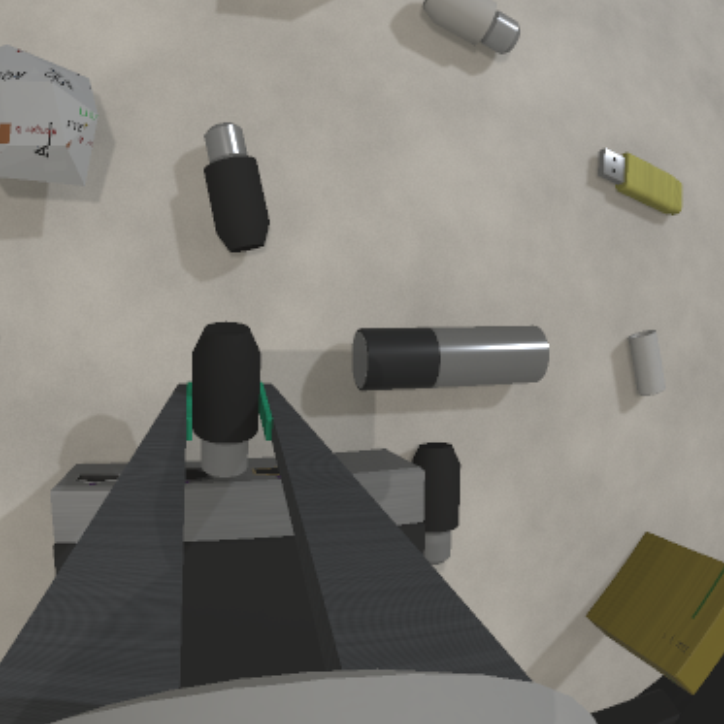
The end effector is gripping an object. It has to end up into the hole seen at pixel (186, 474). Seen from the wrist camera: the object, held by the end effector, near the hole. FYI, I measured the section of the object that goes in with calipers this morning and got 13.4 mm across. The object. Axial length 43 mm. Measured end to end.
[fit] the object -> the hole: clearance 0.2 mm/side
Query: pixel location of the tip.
(224, 471)

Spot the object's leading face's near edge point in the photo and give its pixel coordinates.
(224, 479)

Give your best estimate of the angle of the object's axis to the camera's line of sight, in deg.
59°

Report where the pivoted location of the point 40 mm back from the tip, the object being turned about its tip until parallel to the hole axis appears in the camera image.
(218, 333)

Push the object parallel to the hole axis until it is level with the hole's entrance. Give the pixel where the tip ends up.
(224, 476)

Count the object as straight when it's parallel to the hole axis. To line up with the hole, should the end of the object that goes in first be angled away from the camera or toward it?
toward

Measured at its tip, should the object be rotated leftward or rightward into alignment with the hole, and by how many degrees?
Rightward, 2°

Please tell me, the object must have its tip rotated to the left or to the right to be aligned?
To the right.

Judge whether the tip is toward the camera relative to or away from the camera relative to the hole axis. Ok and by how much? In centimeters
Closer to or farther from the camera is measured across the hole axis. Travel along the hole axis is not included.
Unclear from this view: probably between 1.4 cm toward and 0.3 cm toward. I'd look again from closer, or from another side.
